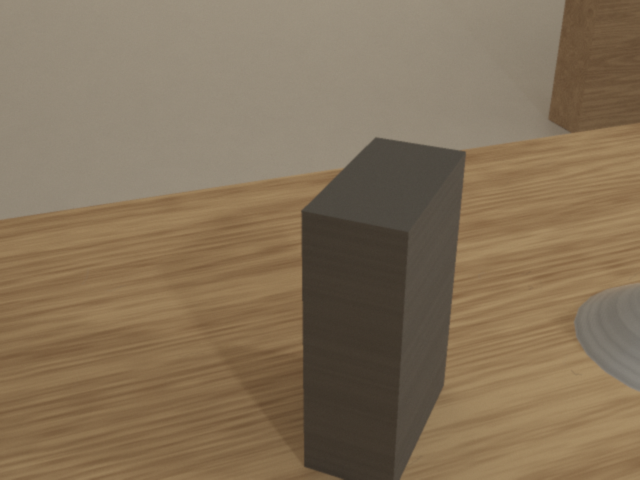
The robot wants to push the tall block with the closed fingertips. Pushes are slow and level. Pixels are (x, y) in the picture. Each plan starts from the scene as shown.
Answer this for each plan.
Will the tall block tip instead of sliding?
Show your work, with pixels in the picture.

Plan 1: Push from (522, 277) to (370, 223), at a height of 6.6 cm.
Center of mass: (383, 311)
The push is 6.6 cm up, and the edge of the base is 1.4 cm past the center of mass.
Tipping takes table friction over about 0.2, and most tables have more.
Answer: Yes.

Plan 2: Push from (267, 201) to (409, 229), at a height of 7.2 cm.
Center of mass: (383, 311)
The push is 7.2 cm up, and the edge of the base is 1.4 cm past the center of mass.
Tipping takes table friction over about 0.2, and most tables have more.
Answer: Yes.
